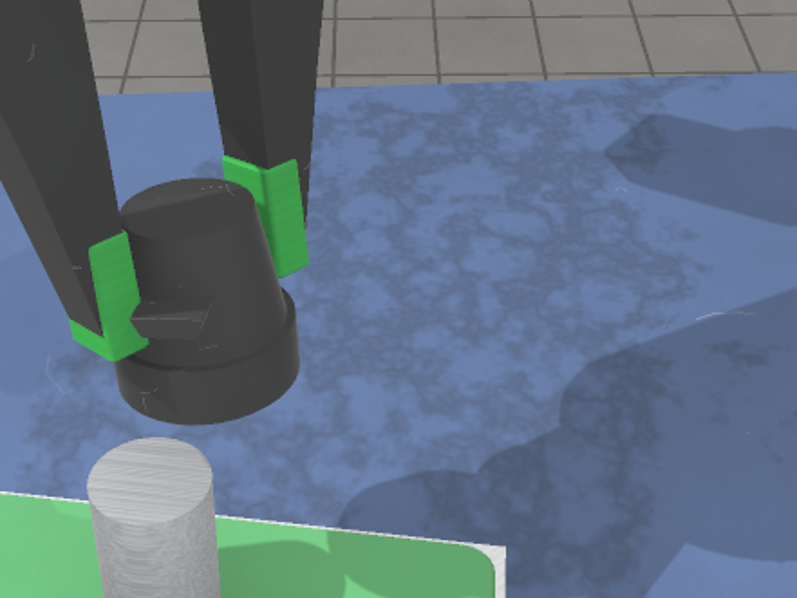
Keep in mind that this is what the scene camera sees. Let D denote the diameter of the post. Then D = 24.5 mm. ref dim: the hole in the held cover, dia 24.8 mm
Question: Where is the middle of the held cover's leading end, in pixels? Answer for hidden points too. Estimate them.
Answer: (209, 369)
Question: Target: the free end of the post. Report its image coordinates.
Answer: (149, 479)
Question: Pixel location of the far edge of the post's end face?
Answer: (147, 437)
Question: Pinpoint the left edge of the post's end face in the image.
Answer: (87, 485)
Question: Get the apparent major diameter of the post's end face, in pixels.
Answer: 126 px
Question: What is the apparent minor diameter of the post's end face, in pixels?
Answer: 86 px
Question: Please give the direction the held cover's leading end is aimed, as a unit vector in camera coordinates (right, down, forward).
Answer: [0.07, 0.86, 0.51]
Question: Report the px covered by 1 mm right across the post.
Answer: 5.1
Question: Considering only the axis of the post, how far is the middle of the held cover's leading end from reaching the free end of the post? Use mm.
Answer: 19.2 mm
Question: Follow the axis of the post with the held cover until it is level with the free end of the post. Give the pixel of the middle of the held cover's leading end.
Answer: (214, 443)
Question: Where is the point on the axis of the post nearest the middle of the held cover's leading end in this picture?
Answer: (141, 403)
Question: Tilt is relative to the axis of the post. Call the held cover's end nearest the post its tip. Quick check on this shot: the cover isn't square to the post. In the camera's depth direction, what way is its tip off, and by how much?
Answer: Toward the camera, 4°
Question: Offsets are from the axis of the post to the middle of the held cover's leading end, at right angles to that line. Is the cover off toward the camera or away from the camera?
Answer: away from the camera
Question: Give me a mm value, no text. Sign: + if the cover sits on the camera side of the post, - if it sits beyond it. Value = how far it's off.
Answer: -8.2
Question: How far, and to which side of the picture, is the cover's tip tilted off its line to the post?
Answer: 3° to the right
